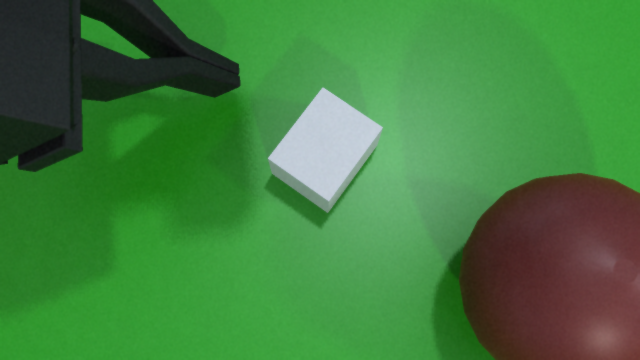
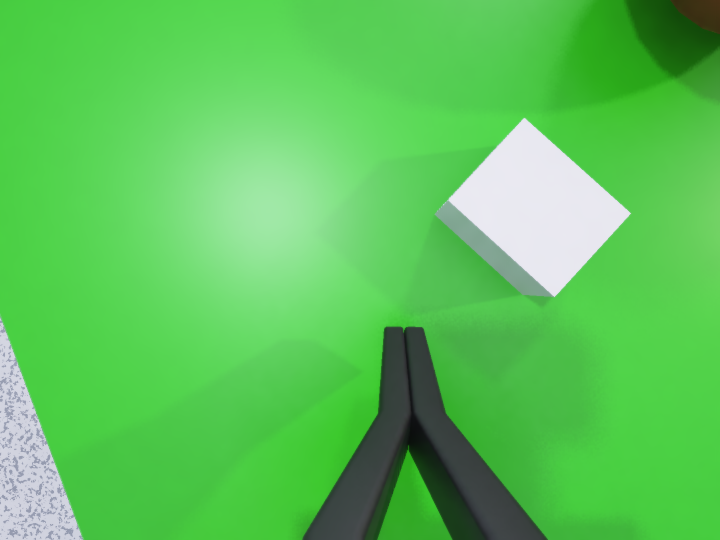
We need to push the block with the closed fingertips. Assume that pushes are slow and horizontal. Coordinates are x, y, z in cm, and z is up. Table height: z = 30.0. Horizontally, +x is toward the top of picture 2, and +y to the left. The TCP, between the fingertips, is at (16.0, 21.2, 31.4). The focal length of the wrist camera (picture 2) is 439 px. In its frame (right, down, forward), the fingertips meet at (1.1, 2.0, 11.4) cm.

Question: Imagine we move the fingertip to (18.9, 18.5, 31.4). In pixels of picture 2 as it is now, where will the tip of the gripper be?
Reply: (506, 235)

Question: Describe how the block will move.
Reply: It slides along with almost no turn.

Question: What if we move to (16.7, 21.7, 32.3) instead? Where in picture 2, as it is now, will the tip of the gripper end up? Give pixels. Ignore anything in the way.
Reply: (387, 322)
